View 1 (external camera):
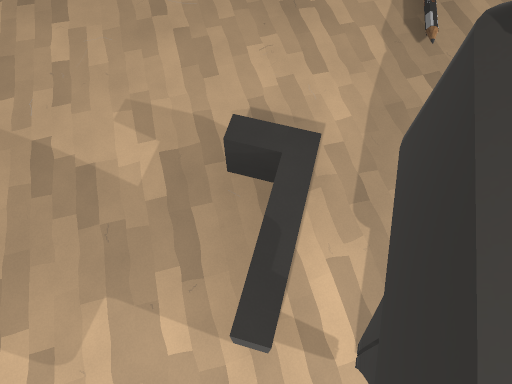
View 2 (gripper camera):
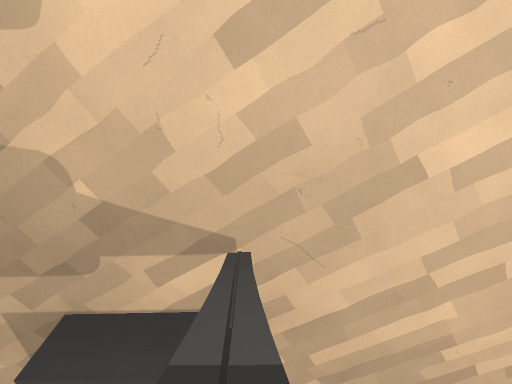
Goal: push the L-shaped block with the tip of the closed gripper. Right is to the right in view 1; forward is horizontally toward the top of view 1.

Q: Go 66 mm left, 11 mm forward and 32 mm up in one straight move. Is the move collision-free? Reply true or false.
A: false
